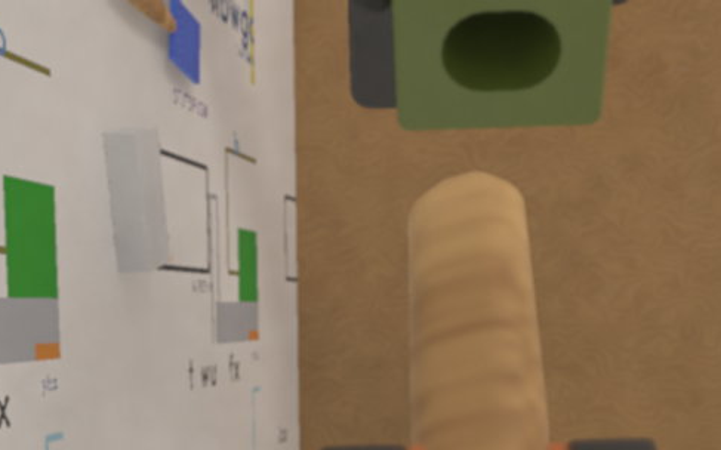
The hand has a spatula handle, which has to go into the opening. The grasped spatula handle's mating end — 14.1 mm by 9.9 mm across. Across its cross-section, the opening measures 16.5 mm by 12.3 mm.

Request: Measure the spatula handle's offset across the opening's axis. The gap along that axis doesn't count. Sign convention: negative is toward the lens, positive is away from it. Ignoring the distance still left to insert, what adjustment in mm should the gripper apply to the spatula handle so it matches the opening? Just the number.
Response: -0.8

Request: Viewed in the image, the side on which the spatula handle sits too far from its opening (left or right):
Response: Left

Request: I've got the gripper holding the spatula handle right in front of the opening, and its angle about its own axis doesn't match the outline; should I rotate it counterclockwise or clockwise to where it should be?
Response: Rotate it 18° clockwise.
